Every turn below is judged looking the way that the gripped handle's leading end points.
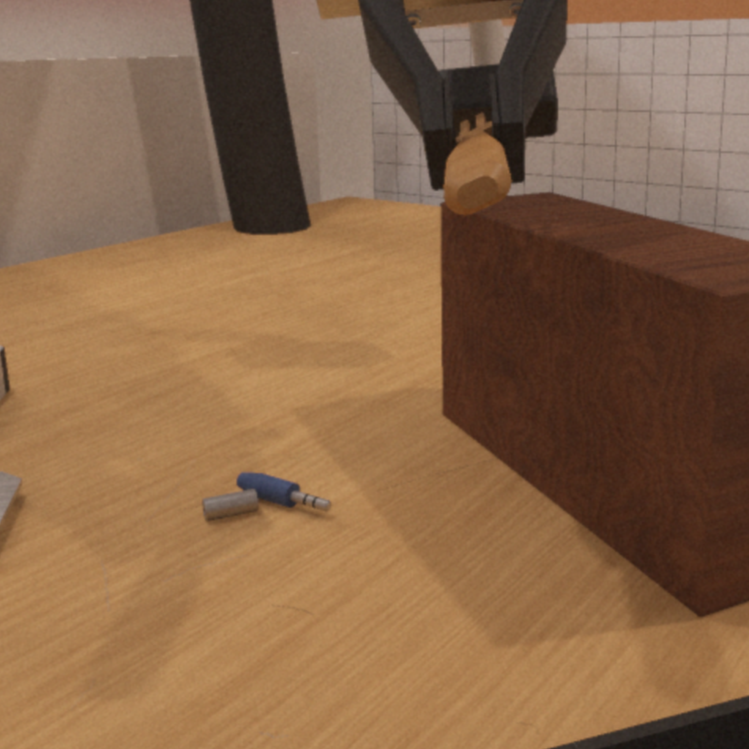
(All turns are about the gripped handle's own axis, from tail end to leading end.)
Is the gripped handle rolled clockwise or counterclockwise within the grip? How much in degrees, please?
Clockwise, 20°
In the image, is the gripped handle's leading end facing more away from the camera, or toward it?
Toward
